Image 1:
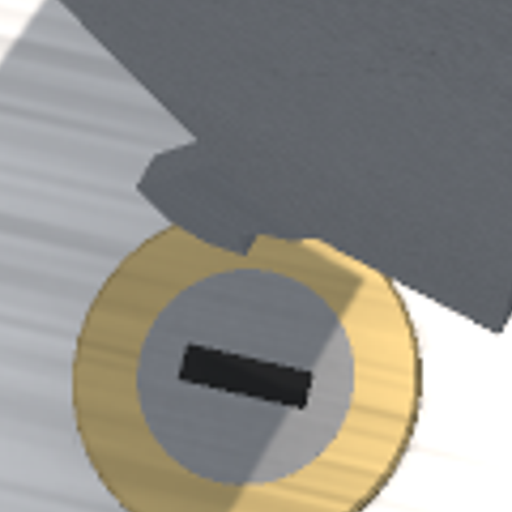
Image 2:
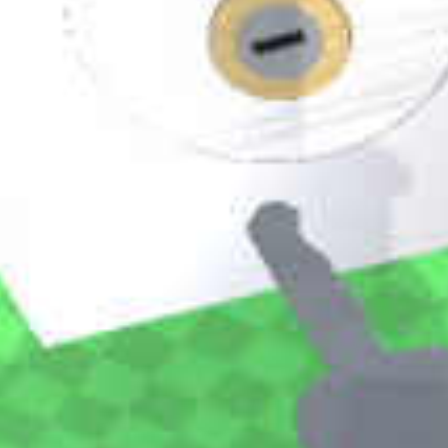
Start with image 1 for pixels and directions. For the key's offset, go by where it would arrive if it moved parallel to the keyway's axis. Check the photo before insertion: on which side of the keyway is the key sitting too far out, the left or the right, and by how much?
The right, 0.7 mm
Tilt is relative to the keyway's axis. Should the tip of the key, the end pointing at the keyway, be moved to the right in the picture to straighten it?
Yes
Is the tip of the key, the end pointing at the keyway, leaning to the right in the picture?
No
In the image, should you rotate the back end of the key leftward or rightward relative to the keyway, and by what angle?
Leftward, 20°
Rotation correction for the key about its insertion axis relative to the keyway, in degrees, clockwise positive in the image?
-15
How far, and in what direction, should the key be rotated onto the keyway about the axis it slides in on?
15 degrees counterclockwise
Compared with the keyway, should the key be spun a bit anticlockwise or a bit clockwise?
anticlockwise
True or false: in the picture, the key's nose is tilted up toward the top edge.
True
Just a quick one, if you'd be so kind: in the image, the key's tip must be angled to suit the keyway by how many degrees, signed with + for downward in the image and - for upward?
+9°
